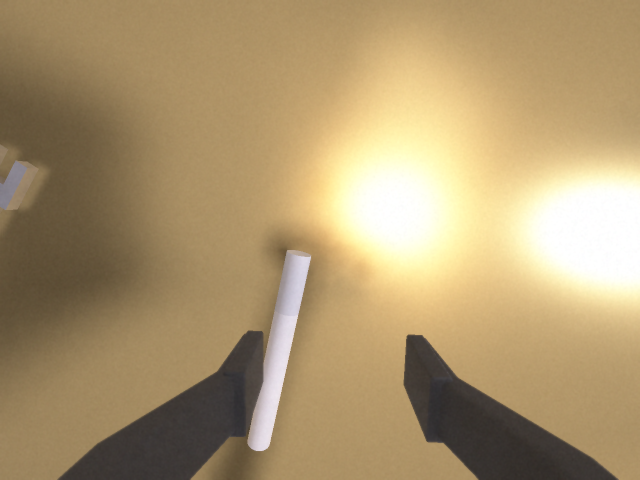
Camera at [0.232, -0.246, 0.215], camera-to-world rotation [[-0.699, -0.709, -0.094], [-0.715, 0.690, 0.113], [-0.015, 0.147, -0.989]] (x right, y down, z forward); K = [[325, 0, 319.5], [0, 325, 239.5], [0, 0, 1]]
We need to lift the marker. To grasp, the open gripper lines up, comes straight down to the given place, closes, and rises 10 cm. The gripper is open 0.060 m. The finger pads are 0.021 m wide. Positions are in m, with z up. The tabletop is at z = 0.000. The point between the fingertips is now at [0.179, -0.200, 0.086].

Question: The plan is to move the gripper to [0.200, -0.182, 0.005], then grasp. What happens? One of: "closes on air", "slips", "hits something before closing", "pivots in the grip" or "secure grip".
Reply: secure grip

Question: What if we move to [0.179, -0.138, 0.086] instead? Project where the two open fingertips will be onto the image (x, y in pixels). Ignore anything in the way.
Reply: [168, 445] and [302, 449]

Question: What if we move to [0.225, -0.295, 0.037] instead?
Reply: [344, 134] and [458, 136]

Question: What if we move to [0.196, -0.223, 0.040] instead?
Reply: [286, 267] and [395, 270]

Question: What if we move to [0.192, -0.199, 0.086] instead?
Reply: [240, 336] and [382, 339]

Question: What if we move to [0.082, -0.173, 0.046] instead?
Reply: [363, 464] and [466, 467]

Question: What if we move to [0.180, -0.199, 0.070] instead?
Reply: [267, 339] and [393, 342]

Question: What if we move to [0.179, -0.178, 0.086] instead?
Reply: [230, 389] and [368, 392]

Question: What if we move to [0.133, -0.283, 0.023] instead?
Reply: [435, 266] and [535, 268]
